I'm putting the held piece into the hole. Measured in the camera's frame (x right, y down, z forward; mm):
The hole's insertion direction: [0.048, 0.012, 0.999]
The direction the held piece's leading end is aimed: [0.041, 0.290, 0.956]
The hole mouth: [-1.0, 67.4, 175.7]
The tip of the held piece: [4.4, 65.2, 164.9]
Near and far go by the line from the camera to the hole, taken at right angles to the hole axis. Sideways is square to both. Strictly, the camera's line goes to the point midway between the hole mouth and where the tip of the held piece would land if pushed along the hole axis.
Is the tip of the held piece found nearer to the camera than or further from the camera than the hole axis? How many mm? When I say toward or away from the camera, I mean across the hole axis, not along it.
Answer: nearer, 3 mm
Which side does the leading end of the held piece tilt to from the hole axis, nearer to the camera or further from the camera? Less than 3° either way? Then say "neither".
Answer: further
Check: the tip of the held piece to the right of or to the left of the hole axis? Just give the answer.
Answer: right
